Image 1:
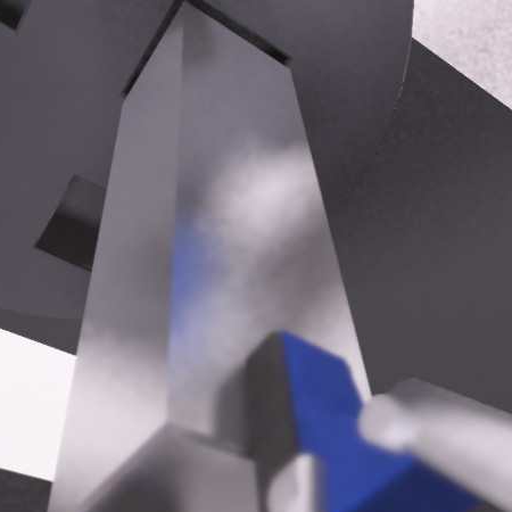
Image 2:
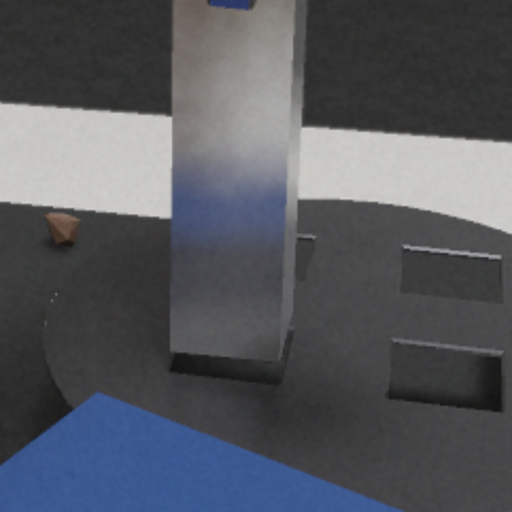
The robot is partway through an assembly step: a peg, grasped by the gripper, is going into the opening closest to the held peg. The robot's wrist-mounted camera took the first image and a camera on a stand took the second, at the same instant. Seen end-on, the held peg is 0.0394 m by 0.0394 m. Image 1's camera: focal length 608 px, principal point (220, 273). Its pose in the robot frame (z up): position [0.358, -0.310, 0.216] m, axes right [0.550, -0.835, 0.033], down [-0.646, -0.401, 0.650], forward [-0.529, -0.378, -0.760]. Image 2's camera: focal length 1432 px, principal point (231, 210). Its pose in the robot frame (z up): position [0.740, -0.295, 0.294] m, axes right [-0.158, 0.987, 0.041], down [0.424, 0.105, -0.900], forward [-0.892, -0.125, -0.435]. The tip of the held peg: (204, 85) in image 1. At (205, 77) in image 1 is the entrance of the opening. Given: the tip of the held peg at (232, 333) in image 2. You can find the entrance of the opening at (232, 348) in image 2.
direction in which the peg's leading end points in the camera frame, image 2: [-0.03, 0.92, 0.39]
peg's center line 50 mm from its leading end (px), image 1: (206, 171)

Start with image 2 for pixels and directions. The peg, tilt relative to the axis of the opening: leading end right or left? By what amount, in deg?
right, 1 deg
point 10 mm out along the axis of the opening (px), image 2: (233, 325)
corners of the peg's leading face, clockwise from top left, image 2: (192, 306), (289, 315), (276, 363), (173, 352)
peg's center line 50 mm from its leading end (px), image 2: (236, 208)
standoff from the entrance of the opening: 0.6 cm
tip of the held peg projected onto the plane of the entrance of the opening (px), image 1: (204, 77)

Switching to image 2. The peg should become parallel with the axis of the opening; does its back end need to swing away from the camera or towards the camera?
towards

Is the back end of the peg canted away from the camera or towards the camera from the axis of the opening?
away
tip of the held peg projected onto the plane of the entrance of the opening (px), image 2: (232, 348)
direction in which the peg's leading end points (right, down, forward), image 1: [-0.03, -0.69, 0.73]
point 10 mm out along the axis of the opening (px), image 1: (205, 89)
